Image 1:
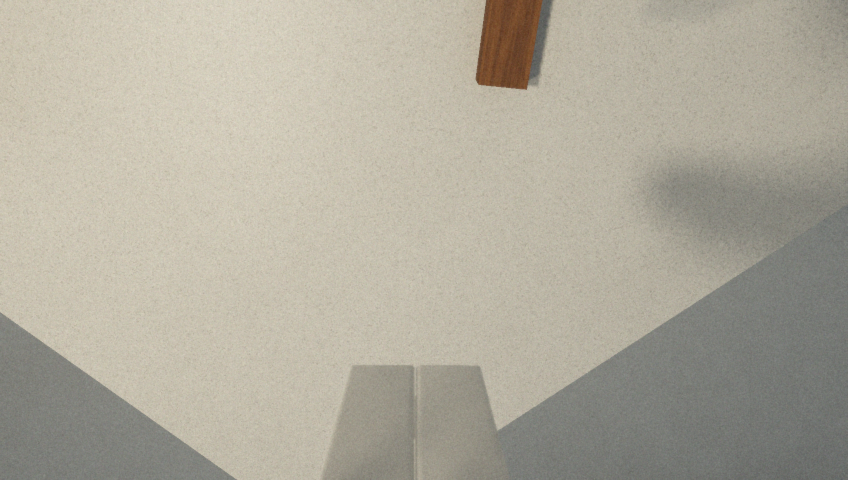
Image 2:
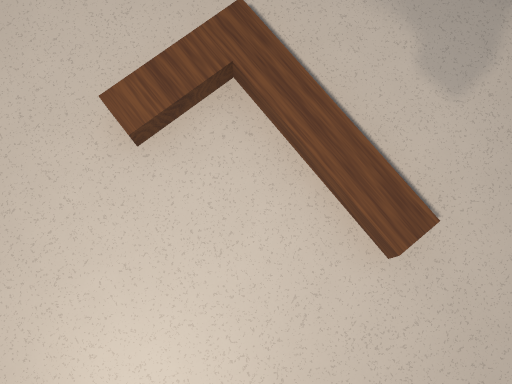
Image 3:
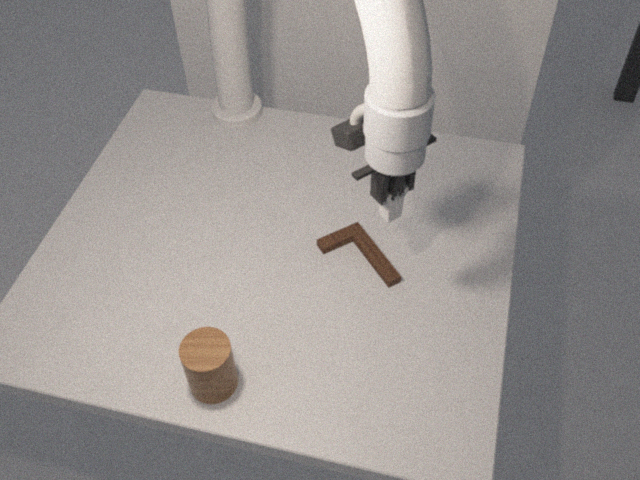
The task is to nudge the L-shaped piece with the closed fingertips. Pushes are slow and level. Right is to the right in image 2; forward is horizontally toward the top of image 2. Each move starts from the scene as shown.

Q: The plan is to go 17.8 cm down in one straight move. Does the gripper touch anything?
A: No

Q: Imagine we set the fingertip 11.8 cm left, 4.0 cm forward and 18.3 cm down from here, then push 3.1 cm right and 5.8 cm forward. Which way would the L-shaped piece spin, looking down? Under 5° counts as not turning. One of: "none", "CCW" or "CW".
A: CW

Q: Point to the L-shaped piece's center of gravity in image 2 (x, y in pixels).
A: [269, 113]

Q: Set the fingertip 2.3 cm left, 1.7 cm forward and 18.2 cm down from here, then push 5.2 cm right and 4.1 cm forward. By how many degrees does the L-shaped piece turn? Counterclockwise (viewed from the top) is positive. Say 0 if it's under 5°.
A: 27

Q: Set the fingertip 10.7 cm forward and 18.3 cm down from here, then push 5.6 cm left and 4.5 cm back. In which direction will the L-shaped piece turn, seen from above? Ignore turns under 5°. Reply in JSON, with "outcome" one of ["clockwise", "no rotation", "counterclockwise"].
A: {"outcome": "clockwise"}

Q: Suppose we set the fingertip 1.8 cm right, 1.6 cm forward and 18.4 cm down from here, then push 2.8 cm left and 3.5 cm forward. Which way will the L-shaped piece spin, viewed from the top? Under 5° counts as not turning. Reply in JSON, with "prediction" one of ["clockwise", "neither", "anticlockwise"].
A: {"prediction": "neither"}
